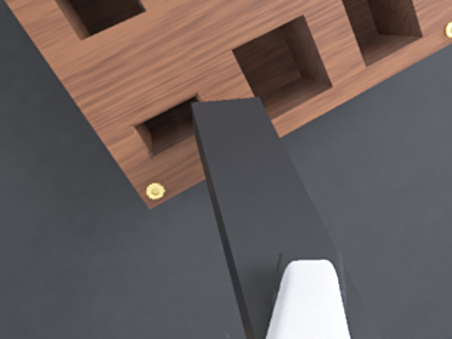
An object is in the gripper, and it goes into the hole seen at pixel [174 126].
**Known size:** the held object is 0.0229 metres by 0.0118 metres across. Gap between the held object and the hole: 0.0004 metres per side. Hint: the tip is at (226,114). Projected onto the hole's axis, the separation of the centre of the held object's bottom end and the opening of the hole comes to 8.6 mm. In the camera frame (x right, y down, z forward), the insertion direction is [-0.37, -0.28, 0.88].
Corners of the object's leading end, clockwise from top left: (191,102), (258,96), (258,125), (193,132)
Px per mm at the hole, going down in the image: 2.8
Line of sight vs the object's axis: 33°
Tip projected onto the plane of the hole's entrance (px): (222,110)
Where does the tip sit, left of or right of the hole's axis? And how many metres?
Right, 0.017 m
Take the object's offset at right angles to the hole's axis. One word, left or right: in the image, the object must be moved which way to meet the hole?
left
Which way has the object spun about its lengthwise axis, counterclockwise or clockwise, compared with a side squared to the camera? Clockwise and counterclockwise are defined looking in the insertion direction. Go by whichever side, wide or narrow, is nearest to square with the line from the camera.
Clockwise
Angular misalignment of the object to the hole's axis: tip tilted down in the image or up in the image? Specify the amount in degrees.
Up, 20°
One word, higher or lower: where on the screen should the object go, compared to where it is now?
lower
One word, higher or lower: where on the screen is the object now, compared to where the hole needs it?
higher
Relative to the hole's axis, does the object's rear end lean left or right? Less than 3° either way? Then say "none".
none
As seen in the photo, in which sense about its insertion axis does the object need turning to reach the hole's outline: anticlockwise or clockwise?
anticlockwise
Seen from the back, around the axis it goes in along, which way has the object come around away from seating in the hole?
Clockwise
